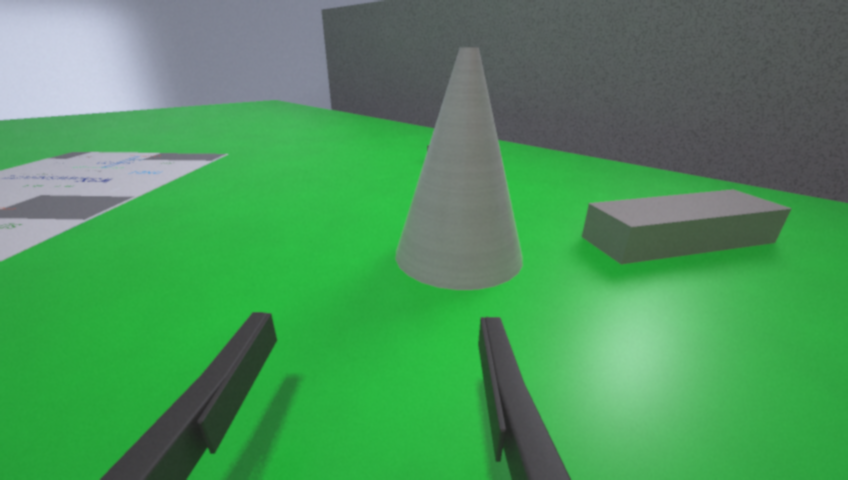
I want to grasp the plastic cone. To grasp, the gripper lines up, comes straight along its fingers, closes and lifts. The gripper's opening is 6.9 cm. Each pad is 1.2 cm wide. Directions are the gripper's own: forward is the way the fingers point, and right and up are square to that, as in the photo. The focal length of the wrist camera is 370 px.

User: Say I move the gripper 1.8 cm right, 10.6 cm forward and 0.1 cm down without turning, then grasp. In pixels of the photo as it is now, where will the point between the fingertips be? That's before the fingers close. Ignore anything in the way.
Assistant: (431, 212)

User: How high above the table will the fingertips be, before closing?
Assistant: 3.3 cm

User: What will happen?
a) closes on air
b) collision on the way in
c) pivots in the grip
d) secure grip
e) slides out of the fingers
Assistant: b

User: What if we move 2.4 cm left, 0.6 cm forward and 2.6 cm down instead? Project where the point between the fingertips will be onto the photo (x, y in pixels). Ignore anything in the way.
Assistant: (320, 370)

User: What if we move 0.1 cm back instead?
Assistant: (376, 329)
